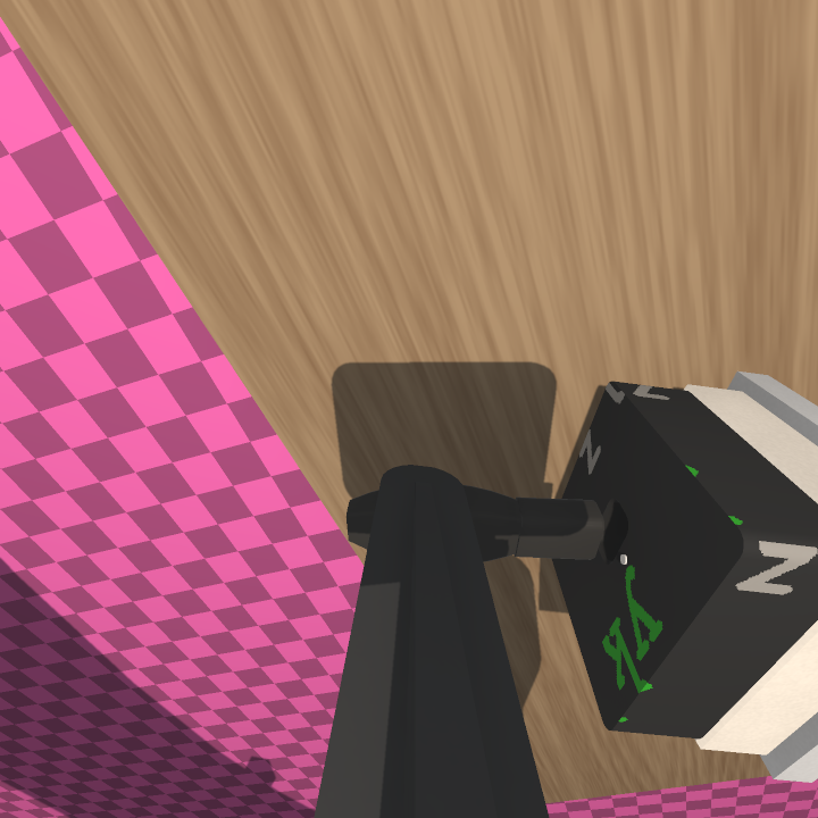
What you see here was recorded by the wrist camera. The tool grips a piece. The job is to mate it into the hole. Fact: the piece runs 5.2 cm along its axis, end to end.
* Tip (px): [593, 529]
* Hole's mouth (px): [610, 531]
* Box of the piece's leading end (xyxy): [582, 497, 606, 562]
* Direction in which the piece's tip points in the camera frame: [1.00, 0.03, -0.03]
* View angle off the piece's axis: 69 deg
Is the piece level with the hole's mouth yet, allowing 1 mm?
No
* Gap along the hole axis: 6.1 mm
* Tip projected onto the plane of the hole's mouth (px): [621, 533]
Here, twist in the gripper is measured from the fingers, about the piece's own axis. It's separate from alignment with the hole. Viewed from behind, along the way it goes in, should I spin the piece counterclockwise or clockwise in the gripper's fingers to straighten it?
counterclockwise
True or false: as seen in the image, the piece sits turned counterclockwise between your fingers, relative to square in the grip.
False
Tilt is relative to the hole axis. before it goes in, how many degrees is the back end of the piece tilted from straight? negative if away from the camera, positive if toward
-5°
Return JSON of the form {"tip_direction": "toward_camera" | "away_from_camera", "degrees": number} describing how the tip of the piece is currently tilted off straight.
{"tip_direction": "toward_camera", "degrees": 5}
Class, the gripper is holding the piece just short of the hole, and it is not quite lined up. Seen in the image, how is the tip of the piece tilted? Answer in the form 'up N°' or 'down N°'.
up 4°
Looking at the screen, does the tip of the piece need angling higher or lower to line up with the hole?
Lower
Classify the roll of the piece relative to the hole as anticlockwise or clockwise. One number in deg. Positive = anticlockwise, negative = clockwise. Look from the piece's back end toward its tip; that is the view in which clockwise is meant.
-1
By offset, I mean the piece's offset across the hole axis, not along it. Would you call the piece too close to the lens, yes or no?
Yes
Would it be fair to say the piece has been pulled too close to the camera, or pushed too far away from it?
pulled
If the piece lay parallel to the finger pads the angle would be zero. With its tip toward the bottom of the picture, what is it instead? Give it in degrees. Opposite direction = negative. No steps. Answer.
-6
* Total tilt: 7 deg
